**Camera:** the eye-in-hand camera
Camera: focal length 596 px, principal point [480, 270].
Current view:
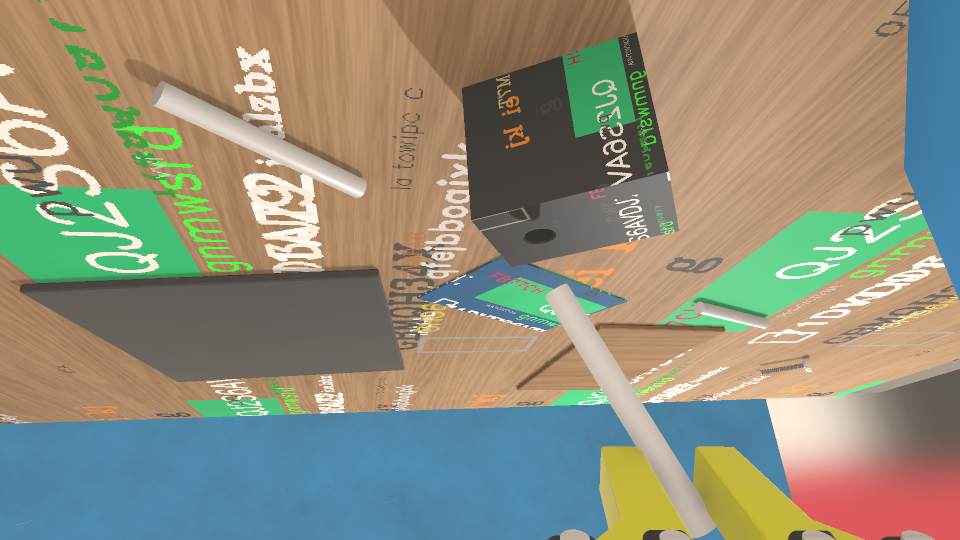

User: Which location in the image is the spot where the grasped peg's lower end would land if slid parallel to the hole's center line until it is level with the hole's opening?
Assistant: [549, 242]

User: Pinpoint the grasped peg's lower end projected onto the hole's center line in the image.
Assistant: [545, 285]

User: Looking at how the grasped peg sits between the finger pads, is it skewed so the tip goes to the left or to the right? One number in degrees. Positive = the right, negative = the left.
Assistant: -29

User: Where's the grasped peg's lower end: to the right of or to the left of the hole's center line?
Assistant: Right

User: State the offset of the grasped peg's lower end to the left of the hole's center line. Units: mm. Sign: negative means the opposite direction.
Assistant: -2

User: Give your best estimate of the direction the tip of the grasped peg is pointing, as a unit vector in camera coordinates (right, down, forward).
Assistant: [-0.49, -0.83, 0.26]

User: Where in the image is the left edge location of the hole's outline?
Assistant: [524, 238]

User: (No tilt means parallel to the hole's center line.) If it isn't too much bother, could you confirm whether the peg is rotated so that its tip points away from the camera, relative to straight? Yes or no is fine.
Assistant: No

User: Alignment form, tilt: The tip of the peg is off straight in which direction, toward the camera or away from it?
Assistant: The tip is off straight by 11° toward the camera.

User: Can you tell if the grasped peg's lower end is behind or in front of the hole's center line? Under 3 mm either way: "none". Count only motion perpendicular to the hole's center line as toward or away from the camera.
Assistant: Behind

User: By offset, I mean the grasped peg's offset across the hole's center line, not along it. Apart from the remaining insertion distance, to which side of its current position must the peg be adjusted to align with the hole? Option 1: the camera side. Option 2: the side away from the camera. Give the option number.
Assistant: 1

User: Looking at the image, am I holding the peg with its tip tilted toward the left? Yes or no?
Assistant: Yes

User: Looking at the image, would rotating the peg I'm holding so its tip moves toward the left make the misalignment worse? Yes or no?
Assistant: Yes

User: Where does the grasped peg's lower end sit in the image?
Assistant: [556, 290]

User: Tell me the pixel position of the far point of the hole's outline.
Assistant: [540, 243]

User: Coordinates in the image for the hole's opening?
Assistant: [539, 236]
